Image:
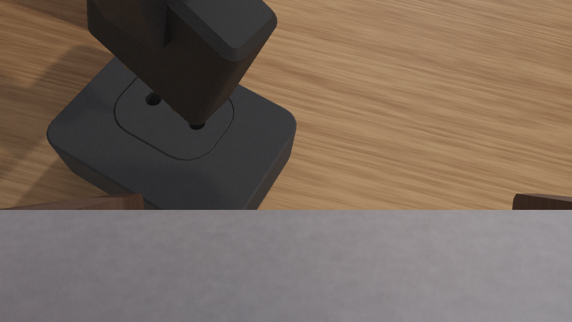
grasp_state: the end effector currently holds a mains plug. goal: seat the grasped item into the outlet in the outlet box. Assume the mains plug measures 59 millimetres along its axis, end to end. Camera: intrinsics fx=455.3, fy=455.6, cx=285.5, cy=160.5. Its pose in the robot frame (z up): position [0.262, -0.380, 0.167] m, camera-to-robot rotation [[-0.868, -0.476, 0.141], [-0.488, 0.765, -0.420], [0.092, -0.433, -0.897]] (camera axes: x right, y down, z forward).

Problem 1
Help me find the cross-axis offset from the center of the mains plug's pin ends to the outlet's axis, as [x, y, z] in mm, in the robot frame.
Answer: [0.3, -6.1, 0.0]
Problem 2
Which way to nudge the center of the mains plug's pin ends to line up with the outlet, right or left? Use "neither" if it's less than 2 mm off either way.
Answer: Right
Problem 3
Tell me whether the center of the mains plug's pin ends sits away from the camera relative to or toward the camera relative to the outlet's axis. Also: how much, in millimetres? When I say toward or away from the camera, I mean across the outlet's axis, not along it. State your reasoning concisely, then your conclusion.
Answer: Tip at (154, 86), outlet at (174, 110)
Gap along the axis ≈ 22.7 mm
Pushed straight in, it lands at (165, 123)
Its miss has a component of 10.3 px toward the camera
Scale that way ≈ 2.37 px/mm
Offset = 10.3 / 2.37 = 4.3 mm
=> Toward, 4.3 mm
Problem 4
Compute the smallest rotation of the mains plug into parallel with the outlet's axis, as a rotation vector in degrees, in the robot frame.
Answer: [0, 19, 0]
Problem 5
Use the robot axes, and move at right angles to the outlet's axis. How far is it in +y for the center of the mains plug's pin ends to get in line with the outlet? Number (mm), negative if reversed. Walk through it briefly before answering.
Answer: Move right ≈ 4.3 mm, along [-0.67, -0.74, 0.00]
Move away from the camera ≈ 4.3 mm, along [0.74, -0.67, 0.00]
y: 4.3 × -0.74 + 4.3 × -0.67 = -6.1 mm
=> -6.1
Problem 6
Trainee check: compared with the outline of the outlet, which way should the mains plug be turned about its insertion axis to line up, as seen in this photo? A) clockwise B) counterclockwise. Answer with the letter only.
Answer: B
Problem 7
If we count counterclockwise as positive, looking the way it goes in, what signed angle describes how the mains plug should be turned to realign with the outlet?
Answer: 7°
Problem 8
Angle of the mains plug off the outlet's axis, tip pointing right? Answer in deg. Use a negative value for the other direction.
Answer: -13
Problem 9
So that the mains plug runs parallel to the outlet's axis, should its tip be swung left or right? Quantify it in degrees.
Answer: Right, 13 degrees
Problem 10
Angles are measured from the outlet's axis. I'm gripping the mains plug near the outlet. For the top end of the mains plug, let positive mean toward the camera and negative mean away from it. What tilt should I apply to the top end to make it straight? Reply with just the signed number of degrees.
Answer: -14
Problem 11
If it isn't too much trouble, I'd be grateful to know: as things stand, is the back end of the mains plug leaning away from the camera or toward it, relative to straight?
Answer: Toward
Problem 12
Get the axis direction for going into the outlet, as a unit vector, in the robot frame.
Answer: [0.00, 0.00, -1.00]
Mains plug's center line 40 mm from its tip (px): (173, 17)
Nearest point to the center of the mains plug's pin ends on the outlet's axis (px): (165, 72)
